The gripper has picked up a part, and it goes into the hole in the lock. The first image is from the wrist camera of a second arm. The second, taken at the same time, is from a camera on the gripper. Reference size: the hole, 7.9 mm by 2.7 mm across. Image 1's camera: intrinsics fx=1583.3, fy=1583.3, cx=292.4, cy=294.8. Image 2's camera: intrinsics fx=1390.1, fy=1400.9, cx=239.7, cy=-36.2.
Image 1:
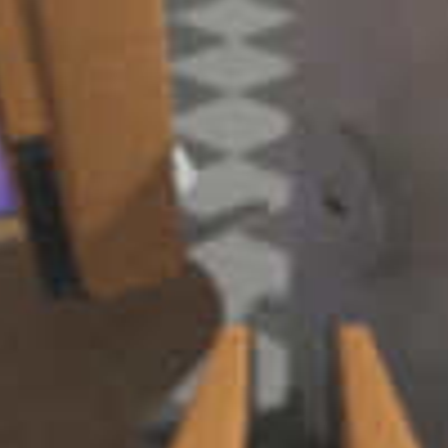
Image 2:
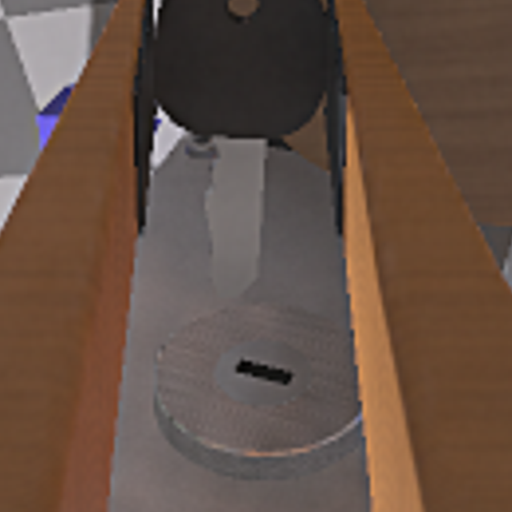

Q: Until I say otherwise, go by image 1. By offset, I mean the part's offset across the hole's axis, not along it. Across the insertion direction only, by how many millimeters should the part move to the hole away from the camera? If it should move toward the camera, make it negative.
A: +5.5 mm
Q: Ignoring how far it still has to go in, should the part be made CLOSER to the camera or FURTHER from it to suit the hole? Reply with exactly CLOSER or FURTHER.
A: FURTHER
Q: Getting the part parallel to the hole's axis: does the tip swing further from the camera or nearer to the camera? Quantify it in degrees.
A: Further, 4°
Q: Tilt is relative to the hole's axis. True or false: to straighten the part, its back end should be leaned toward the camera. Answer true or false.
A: true
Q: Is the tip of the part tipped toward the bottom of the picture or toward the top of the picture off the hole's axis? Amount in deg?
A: Up, 7°
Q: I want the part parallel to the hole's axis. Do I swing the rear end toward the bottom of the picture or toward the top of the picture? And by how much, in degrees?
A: Up, 7°
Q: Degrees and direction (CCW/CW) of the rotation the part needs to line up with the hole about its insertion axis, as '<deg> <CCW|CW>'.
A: 21 CW
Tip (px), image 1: (266, 204)
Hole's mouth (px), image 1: (335, 206)
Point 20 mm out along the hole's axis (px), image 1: (241, 229)
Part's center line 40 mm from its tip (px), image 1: (63, 283)
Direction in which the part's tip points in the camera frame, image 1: [0.87, -0.36, 0.35]
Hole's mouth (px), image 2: (263, 372)
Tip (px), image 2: (227, 292)
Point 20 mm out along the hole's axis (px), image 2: (264, 250)
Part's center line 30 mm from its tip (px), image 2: (239, 74)
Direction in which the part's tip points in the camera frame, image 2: [-0.05, 0.96, 0.29]
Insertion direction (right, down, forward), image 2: [0.00, 0.91, 0.41]
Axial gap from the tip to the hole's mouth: 16.4 mm
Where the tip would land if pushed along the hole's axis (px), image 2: (228, 393)
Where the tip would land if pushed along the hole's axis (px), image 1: (344, 186)
